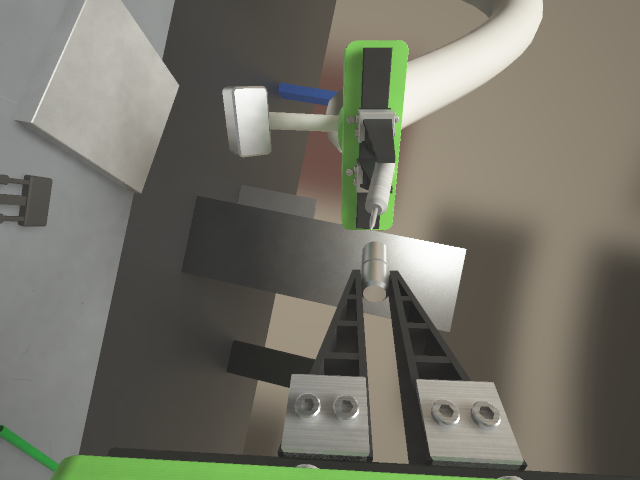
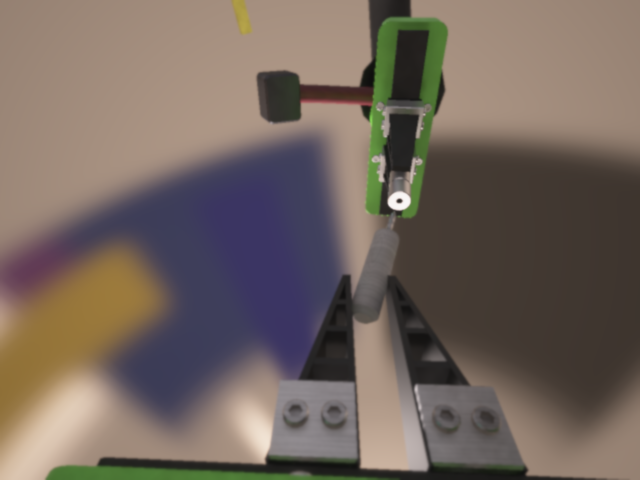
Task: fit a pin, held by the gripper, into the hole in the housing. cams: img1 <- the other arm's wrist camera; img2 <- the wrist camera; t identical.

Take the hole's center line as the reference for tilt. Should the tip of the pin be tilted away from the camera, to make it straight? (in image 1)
No
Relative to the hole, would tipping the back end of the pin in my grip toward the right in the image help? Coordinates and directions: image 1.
No
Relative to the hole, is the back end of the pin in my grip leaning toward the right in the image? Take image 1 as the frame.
Yes
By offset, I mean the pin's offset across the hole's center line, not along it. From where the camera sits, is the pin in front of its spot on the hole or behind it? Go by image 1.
in front
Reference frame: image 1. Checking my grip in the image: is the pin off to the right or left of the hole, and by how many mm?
Left, 2.1 mm
